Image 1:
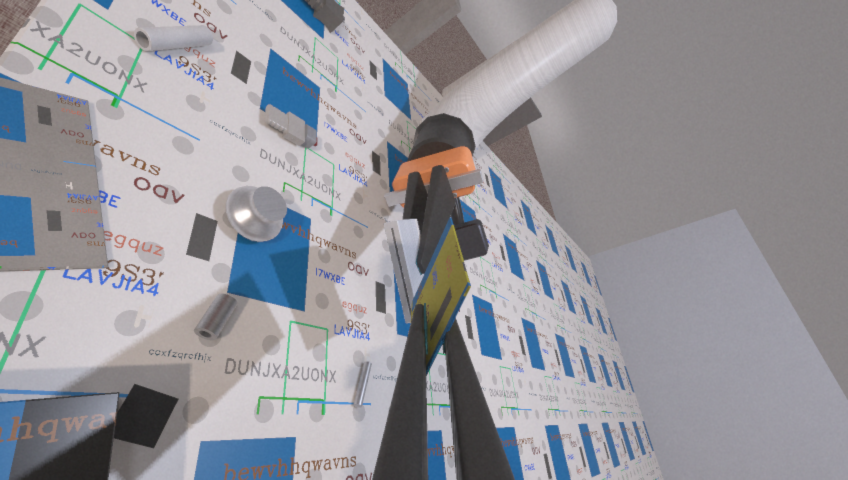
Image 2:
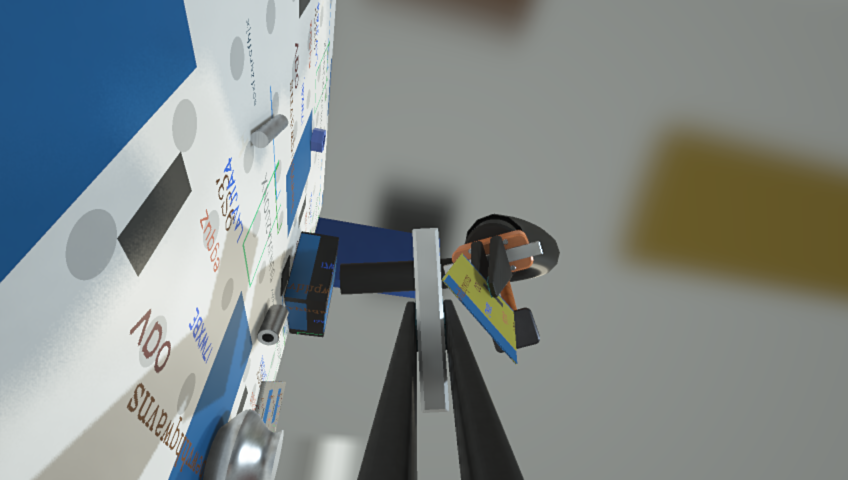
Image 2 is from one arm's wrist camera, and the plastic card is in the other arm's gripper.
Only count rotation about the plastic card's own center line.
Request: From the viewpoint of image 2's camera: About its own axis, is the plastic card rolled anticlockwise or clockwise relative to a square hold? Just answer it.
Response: Anticlockwise
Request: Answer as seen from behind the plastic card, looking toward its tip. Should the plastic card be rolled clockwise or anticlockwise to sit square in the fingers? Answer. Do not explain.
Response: Anticlockwise
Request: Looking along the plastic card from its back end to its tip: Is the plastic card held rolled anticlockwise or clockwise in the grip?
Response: Clockwise
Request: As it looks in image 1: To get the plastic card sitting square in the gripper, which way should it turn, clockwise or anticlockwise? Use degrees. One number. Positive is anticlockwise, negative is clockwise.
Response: +26
